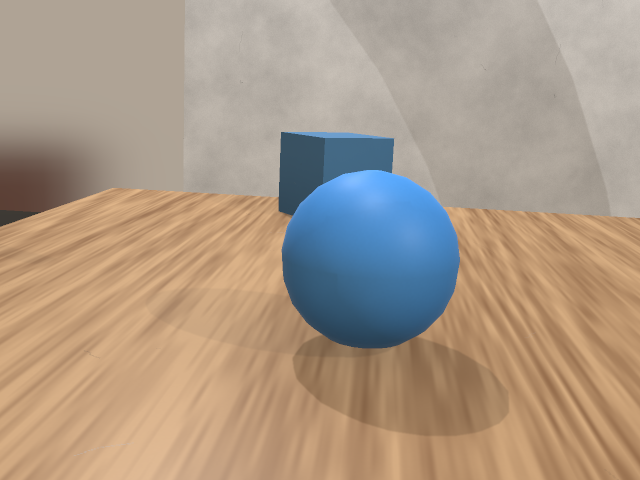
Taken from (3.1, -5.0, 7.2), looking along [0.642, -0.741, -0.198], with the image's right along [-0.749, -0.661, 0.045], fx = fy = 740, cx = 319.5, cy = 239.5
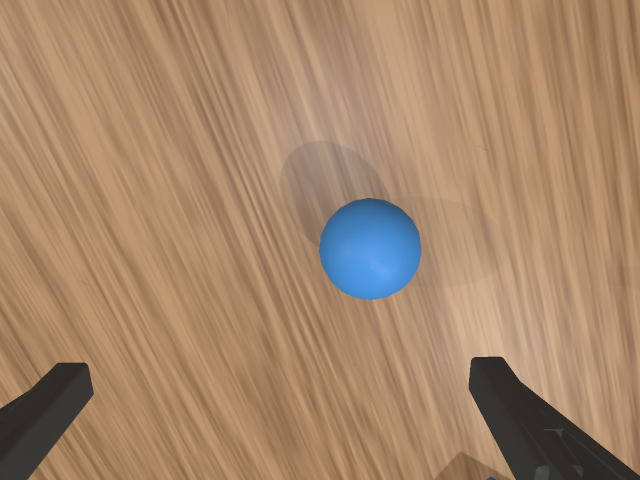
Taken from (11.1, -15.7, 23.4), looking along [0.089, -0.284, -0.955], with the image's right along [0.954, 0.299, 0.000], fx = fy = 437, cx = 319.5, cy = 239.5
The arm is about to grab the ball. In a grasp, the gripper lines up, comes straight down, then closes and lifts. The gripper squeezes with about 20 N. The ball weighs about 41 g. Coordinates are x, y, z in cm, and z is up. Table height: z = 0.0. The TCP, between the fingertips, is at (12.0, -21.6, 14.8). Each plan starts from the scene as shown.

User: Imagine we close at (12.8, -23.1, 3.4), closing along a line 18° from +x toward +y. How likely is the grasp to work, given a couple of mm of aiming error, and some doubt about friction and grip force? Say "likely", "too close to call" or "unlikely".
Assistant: unlikely

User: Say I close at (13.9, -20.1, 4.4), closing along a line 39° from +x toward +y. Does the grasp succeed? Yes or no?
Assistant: No

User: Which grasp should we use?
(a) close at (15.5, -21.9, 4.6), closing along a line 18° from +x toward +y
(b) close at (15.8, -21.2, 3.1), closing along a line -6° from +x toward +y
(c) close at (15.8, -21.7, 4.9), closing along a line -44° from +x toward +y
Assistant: (b)

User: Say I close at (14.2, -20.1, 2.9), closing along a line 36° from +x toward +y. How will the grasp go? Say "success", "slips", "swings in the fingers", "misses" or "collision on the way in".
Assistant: slips

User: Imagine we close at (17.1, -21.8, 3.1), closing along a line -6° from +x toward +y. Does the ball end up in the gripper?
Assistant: Yes.

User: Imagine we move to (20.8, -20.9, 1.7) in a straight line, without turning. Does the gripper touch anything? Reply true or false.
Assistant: true

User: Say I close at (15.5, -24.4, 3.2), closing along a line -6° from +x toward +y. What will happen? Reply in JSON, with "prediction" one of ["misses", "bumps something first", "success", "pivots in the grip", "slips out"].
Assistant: {"prediction": "slips out"}
